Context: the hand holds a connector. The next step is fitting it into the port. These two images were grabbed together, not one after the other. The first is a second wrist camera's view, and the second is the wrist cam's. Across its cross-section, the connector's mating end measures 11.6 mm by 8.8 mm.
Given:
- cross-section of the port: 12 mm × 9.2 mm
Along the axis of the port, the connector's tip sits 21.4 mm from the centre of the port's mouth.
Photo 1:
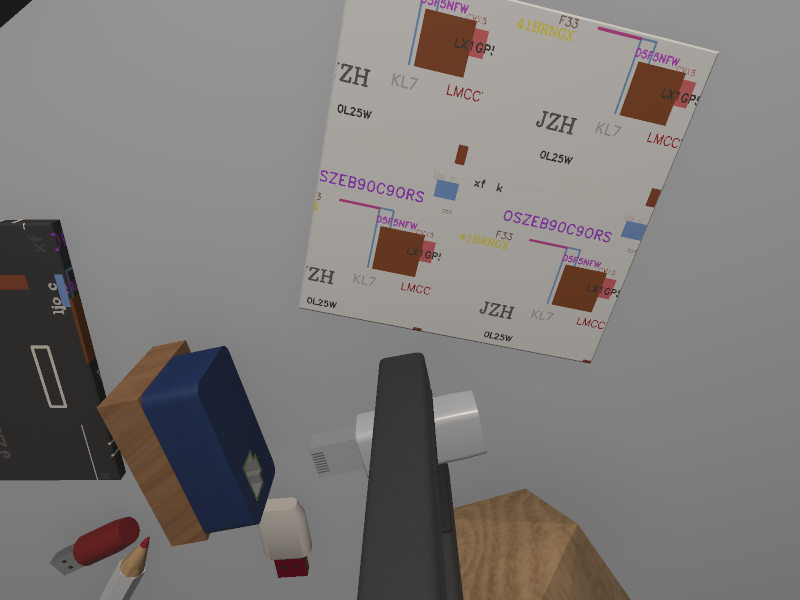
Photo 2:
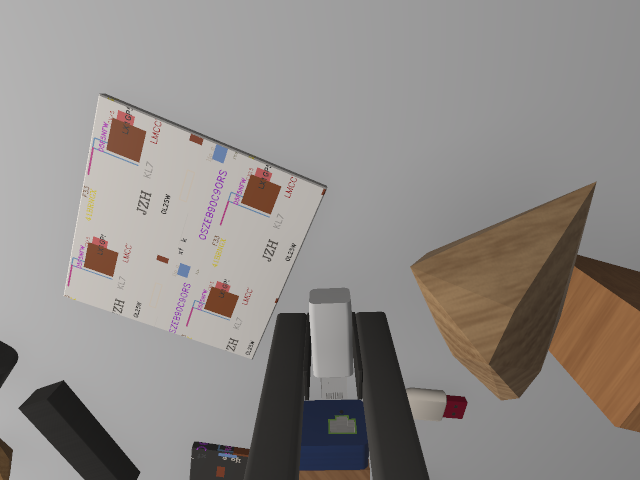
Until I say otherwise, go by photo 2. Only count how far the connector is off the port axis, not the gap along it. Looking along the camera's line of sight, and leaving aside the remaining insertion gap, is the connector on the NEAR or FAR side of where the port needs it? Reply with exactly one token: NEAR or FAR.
NEAR
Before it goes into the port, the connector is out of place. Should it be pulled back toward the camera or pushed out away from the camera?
Pushed out
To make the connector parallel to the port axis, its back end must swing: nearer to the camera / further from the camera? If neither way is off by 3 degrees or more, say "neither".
neither
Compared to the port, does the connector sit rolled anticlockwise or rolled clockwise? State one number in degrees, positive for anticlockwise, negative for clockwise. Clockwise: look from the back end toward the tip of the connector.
0
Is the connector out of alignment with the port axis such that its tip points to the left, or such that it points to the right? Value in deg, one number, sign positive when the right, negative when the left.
1
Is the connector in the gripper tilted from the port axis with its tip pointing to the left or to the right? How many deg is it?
1 degree right
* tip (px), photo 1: [315, 457]
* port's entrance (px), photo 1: [253, 475]
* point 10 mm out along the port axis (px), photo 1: [283, 469]
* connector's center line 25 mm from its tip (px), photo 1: [393, 439]
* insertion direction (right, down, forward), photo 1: [-0.98, 0.21, 0.08]
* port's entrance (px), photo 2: [342, 426]
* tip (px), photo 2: [334, 394]
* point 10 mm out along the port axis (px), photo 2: [341, 410]
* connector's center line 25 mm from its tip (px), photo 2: [332, 349]
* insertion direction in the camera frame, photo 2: [0.04, 0.93, 0.37]
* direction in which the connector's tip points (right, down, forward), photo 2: [0.05, 0.94, 0.35]
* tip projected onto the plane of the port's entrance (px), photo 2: [335, 428]
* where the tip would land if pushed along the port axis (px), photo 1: [249, 469]
